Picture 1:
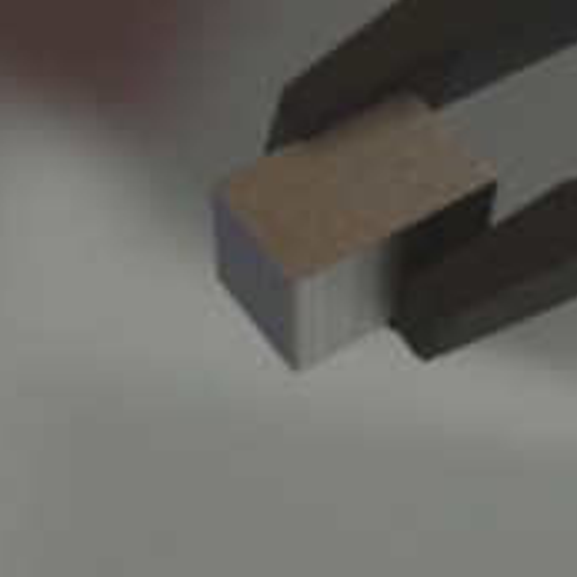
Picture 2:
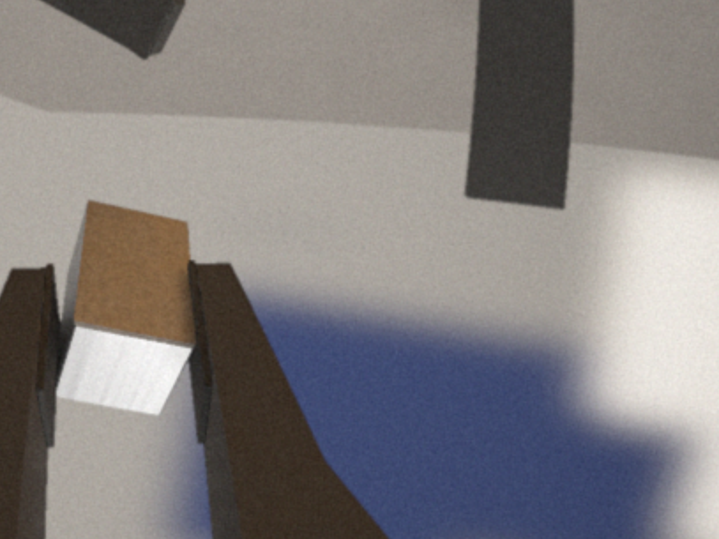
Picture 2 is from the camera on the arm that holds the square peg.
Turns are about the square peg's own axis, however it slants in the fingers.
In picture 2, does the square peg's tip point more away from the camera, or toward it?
away
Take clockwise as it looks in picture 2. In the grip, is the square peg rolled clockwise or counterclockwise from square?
clockwise
